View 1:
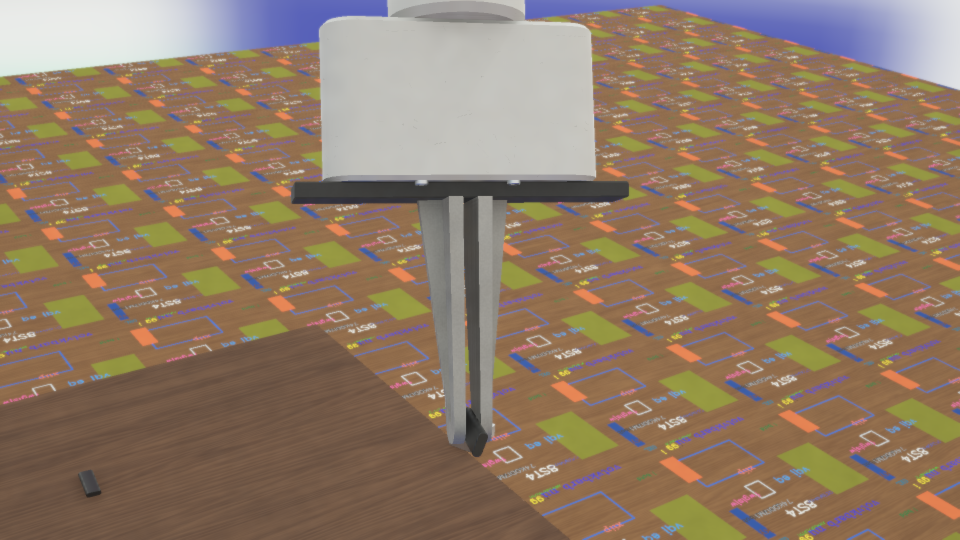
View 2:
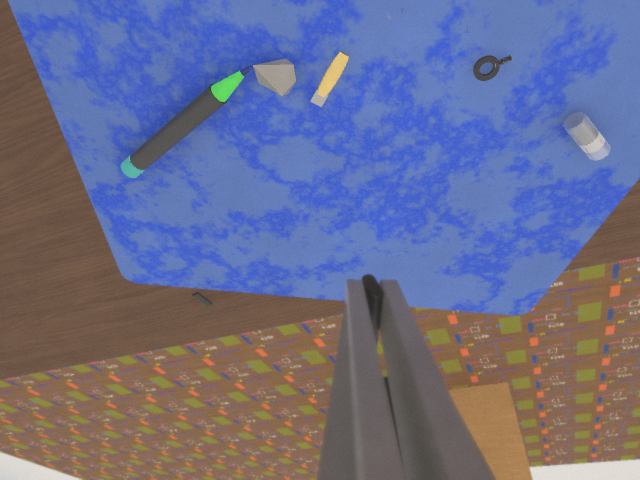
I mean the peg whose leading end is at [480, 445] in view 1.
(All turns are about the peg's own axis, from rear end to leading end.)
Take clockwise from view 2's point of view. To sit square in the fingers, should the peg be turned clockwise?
yes
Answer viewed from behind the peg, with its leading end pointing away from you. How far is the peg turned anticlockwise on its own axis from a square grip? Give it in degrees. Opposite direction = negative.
18
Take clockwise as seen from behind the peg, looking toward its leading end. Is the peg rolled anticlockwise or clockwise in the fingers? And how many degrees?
anticlockwise, 18°
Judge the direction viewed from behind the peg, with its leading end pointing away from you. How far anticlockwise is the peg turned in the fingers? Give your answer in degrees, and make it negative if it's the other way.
18
